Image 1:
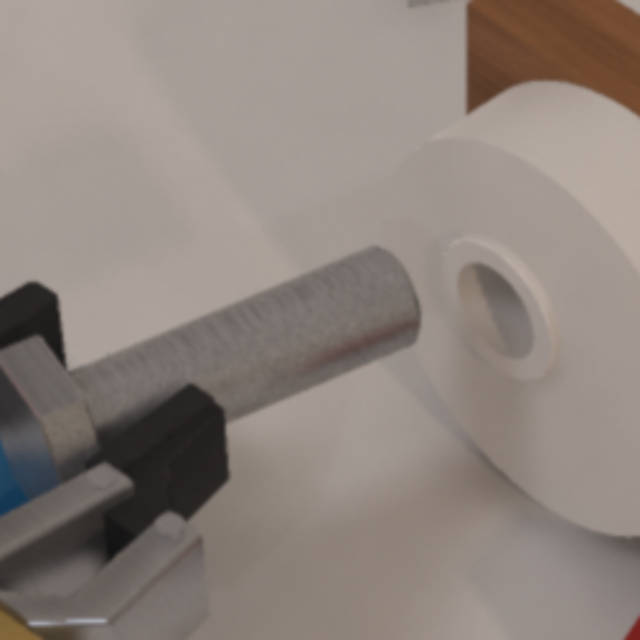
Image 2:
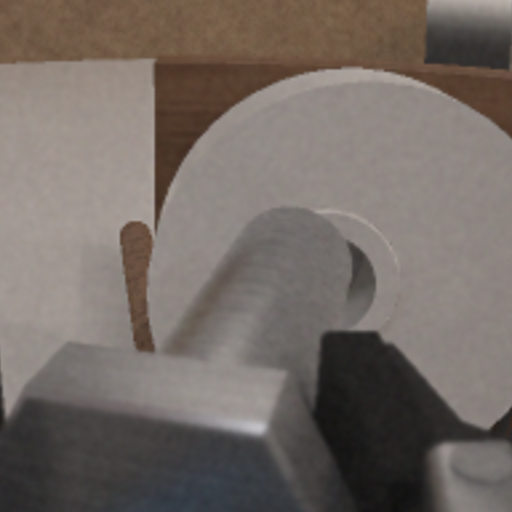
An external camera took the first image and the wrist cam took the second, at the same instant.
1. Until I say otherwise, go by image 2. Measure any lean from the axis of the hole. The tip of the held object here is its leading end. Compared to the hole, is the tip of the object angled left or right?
Right.

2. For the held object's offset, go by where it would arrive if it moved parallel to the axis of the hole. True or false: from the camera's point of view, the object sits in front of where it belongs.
True

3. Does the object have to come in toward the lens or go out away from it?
out

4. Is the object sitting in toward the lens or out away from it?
in

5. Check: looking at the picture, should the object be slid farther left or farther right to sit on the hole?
Farther right

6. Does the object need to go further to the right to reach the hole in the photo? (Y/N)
Y

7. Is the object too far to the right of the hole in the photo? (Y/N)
N
